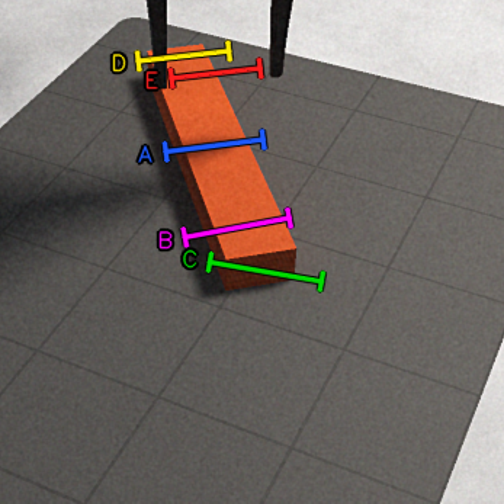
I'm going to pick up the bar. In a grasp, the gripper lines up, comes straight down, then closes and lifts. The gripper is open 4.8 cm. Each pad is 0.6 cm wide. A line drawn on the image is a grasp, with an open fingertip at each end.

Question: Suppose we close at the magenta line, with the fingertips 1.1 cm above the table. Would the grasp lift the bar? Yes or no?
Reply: Yes
